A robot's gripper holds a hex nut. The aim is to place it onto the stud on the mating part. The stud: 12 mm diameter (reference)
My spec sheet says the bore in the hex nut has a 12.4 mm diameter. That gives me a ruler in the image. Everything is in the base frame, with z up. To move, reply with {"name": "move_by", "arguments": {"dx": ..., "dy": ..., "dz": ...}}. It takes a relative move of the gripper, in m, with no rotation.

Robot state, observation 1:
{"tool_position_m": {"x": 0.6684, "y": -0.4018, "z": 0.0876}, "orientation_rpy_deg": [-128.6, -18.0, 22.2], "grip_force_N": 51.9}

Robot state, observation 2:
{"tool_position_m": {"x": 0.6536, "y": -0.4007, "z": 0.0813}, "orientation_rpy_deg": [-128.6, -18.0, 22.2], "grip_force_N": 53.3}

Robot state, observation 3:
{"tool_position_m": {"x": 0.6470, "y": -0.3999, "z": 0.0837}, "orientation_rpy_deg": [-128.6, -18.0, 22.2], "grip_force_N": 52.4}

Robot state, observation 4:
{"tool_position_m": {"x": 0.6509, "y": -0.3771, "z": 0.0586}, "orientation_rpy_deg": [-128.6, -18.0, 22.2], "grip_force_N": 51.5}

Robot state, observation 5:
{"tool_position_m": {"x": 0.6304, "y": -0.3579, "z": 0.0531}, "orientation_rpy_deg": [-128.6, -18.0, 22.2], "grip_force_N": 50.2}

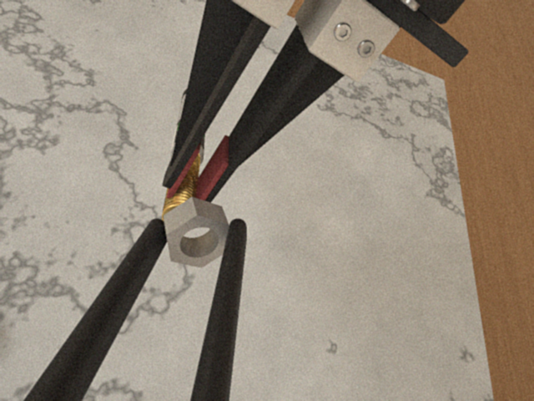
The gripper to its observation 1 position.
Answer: {"name": "move_by", "arguments": {"dx": 0.0380, "dy": -0.0439, "dz": 0.0345}}
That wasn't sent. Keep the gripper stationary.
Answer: {"name": "move_by", "arguments": {"dx": 0.0000, "dy": 0.0000, "dz": 0.0000}}
